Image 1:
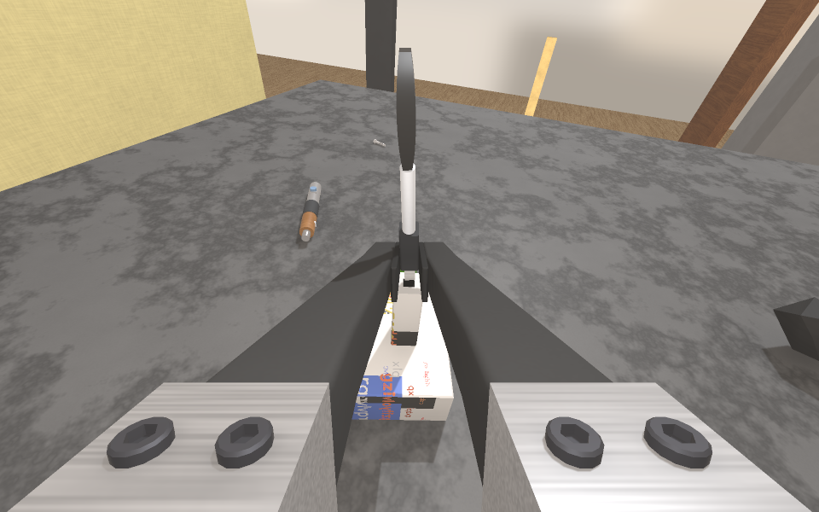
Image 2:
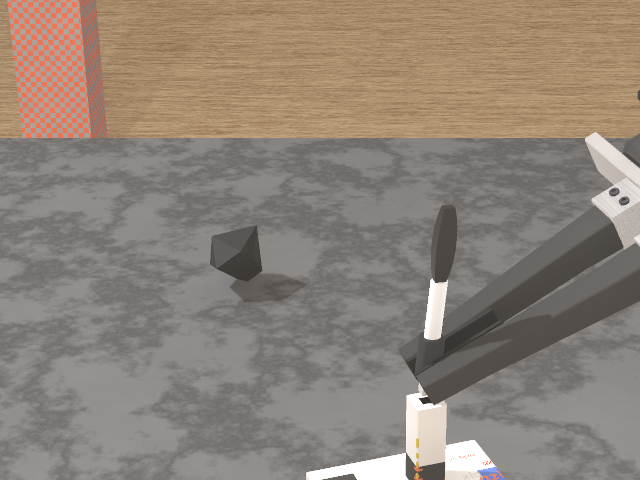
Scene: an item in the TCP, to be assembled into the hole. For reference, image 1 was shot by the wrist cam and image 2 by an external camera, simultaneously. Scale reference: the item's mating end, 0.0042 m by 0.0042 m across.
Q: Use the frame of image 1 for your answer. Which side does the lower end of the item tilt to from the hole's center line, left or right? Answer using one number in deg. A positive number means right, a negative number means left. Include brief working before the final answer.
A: Lower end at (409, 276)
50 mm back along its center line: (407, 162)
If it were straight, that would be at (421, 158)
The difference has a component of 13.6 px left
At about 3.35 px/mm, that's 13.6 / 3.35 = 4.1 mm
Its rear end leans asin(4.1 / 50) = 5° that way, so its lower end points right
Final answer: +5

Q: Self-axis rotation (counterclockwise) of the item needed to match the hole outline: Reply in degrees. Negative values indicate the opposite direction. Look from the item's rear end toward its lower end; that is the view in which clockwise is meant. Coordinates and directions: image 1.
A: +1

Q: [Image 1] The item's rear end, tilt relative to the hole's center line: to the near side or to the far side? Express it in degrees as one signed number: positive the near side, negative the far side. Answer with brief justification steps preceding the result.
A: Lower end at (409, 276)
50 mm back along its center line: (407, 162)
If it were straight, that would be at (421, 158)
The difference has a component of 4.8 px to the near side
At about 1.41 px/mm, that's 4.8 / 1.41 = 3.4 mm
Its rear end leans asin(3.4 / 50) = 4° that way, so its lower end points to the far side
Final answer: +4

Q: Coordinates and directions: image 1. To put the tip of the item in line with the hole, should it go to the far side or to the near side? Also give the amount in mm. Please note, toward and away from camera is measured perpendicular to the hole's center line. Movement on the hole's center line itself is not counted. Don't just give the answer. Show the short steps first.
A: Image 1: lower end at (409, 276), hole at (408, 282)
Image 2: lower end at (425, 392), hole at (426, 400)
Let g be the gap along the axis, d the offset away from image 1's camera, and s the offset to the right in image 1
s ≈ 0.2 mm
In image 1 it looks 2.6 mm out along the axis: 0.7 g + 0.71 d = 2.6
In image 2 it looks 2.9 mm out along the axis: 0.86 g - 0.15 d + 0.49 s = 2.9
Solving: g = 3.3 mm, d = 0.4 mm
Final answer: 0.4 mm to the near side
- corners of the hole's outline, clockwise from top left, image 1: (403, 278), (414, 279), (414, 286), (403, 286)
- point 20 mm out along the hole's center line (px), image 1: (412, 244)
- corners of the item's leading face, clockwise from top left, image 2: (418, 390), (428, 388), (432, 395), (422, 396)
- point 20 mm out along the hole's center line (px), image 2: (427, 353)
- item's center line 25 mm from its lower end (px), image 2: (432, 336)
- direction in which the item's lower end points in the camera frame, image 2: [-0.07, 0.88, 0.47]
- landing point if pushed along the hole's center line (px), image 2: (425, 400)
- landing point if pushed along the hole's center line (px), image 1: (409, 282)

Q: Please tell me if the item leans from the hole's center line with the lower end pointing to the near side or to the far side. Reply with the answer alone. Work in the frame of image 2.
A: far side

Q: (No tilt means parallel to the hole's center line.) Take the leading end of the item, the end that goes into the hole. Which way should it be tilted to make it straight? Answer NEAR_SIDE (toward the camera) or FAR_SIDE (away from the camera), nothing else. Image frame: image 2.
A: NEAR_SIDE
